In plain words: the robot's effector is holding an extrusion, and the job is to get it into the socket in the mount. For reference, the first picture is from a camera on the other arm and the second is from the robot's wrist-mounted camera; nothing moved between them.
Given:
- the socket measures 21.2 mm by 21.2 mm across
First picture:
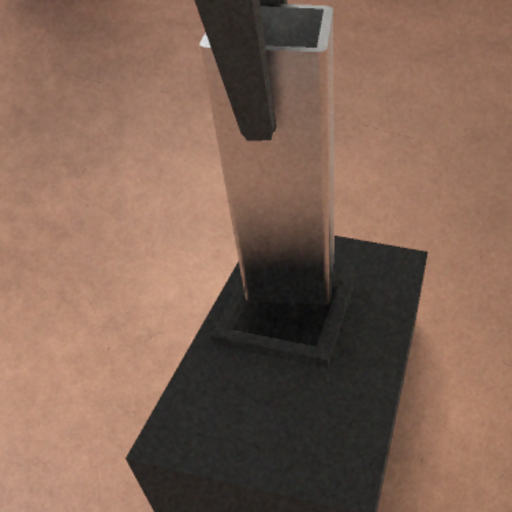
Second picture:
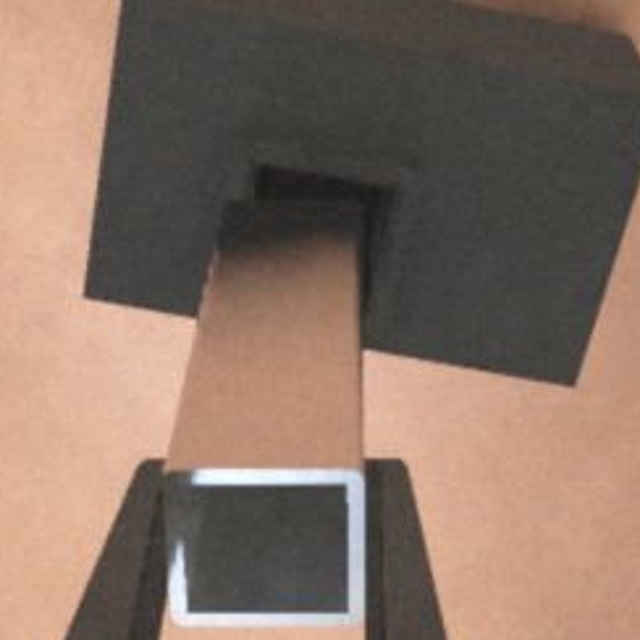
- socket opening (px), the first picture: (287, 304)
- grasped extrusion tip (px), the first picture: (291, 273)
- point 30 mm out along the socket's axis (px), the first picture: (279, 208)
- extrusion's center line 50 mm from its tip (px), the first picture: (274, 72)
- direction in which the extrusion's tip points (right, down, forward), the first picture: [-0.04, 0.68, 0.73]
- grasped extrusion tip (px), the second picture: (294, 261)
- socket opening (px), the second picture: (313, 241)
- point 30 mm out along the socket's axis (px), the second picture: (301, 351)
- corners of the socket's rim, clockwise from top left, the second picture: (256, 166), (396, 192), (368, 312), (234, 288)
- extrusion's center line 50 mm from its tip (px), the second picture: (270, 495)
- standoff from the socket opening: 8.6 mm
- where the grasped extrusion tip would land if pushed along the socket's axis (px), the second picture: (298, 233)
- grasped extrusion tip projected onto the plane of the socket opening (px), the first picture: (293, 298)
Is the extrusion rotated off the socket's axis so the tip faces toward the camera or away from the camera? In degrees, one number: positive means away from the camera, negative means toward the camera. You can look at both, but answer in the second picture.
-1
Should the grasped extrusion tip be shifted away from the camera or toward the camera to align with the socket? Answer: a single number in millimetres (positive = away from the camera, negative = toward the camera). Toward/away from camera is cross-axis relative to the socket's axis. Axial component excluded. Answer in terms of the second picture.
+1.0
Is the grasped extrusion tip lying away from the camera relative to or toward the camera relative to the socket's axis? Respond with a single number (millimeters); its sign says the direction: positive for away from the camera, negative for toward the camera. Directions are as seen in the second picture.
-1.0
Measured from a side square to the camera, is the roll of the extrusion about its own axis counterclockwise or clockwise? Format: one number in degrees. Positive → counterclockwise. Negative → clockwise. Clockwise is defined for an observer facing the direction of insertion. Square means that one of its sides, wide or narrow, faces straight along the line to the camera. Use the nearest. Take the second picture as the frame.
+6
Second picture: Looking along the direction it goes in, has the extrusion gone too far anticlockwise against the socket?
Yes
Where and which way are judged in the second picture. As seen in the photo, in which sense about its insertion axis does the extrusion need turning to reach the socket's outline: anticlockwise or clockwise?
clockwise
